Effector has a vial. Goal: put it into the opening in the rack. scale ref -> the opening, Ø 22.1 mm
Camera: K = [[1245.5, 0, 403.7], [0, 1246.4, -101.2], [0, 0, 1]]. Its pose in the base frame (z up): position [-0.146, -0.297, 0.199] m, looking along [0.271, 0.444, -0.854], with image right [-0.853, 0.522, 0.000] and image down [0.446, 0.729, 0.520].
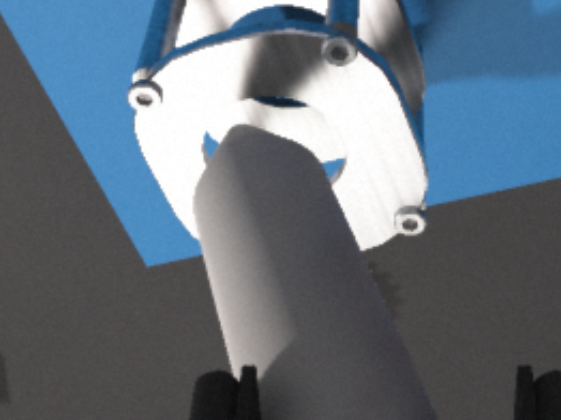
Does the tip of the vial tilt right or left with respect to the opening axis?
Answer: Left

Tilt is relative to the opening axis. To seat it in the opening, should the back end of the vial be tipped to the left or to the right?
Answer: left

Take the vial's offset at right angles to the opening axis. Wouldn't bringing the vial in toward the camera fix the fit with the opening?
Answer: No

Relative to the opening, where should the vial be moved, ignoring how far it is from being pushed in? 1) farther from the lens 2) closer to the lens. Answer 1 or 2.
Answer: 1

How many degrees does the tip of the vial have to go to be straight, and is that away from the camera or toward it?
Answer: 15°, toward the camera

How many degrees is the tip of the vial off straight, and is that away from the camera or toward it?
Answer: 15°, away from the camera

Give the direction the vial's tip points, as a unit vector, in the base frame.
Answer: [0.35, 0.02, -0.94]

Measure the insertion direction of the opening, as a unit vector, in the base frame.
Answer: [0.00, 0.00, -1.00]
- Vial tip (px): (240,137)
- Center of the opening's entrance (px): (274,152)
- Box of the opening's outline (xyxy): [201, 96, 347, 205]
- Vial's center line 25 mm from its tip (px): (272,231)
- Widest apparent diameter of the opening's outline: 146 px
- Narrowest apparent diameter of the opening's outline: 109 px
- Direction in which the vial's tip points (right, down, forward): [-0.29, -0.31, 0.90]
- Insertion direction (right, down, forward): [0.00, -0.52, 0.85]
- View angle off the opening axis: 43°
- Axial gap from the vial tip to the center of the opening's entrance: 2 mm
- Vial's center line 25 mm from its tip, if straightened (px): (218,268)
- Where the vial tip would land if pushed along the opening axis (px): (241,126)
